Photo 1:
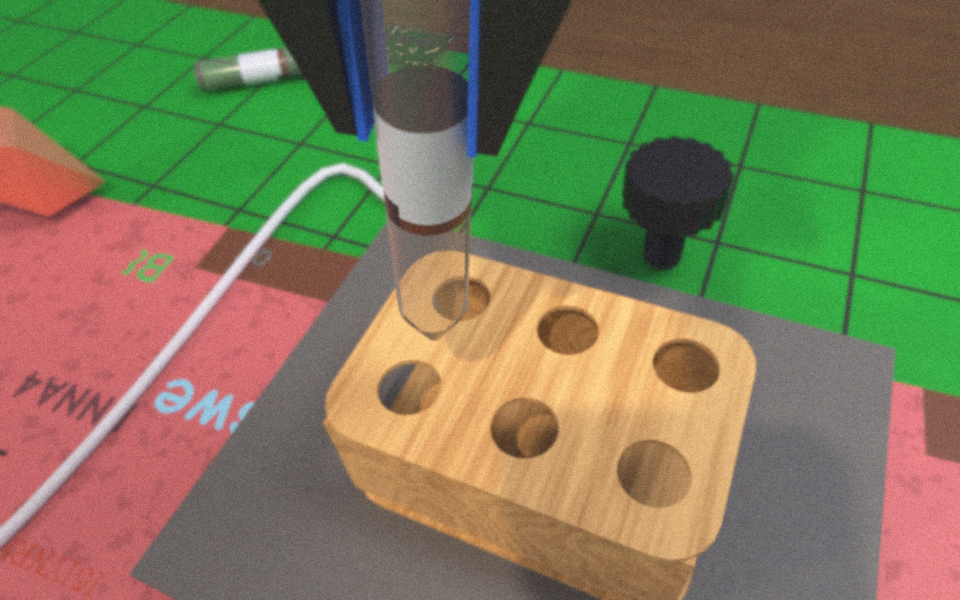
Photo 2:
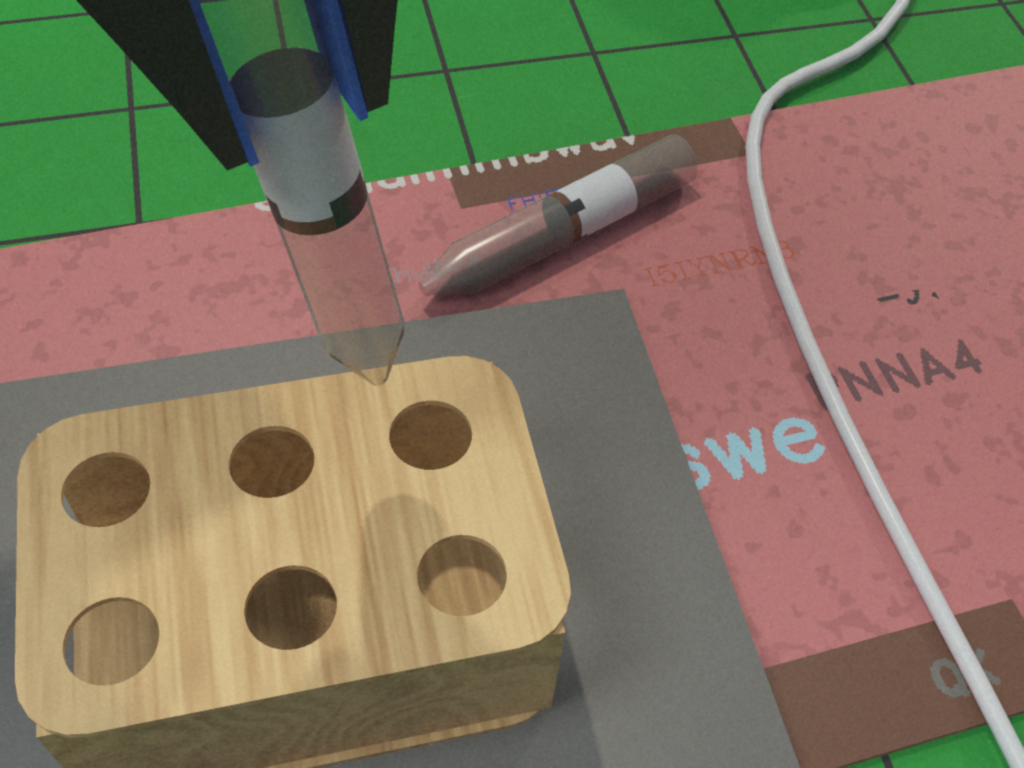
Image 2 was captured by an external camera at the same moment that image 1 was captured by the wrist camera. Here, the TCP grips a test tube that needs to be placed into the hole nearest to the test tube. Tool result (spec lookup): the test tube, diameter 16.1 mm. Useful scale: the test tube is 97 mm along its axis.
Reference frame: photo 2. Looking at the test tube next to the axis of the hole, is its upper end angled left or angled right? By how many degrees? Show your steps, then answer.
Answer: Lower end at [378, 377]
50 mm back along its center line: [317, 194]
If it were straight, that would be at [362, 198]
The difference has a component of 44.8 px left
At about 6.14 px/mm, that's 44.8 / 6.14 = 7.3 mm
Its upper end leans asin(7.3 / 50) = 8° that way, so its lower end points right
Answer: 8° left
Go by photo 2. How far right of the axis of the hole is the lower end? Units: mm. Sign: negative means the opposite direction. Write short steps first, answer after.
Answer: Lower end at [378, 377], hole at [430, 434]
Gap along the axis ≈ 27.0 mm
Pushed straight in, it lands at [384, 450]
Its miss has a component of 46.7 px left
Scale that way ≈ 4.59 px/mm
Offset = 46.7 / 4.59 = 10.2 mm
Answer: -10.2
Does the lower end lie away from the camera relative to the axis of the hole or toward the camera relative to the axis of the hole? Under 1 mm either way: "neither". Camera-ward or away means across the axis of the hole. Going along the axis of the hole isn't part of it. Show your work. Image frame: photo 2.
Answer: Photo 2: lower end at [378, 377], hole at [430, 434]
Photo 1: lower end at [434, 334], hole at [409, 386]
Let g be the gap along the axis, d the offset away from photo 2's camera, and s the offset to the right in photo 2
s ≈ -10.2 mm
In photo 2 it looks 11.6 mm out along the axis: 0.55 g + 0.84 d + 0.03 s = 11.6
In photo 1 it looks 10.7 mm out along the axis: 0.56 g - 0.56 d + 0.62 s = 10.7
Solving: g = 26.9 mm, d = -3.5 mm
Answer: toward
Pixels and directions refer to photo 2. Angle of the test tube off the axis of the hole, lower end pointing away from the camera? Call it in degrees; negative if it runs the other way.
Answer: -2
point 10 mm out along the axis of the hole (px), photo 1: [403, 366]
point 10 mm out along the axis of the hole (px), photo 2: [429, 408]
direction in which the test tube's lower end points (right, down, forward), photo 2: [0.11, 0.60, 0.80]
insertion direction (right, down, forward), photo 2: [-0.04, 0.58, 0.82]
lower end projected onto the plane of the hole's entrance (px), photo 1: [446, 392]
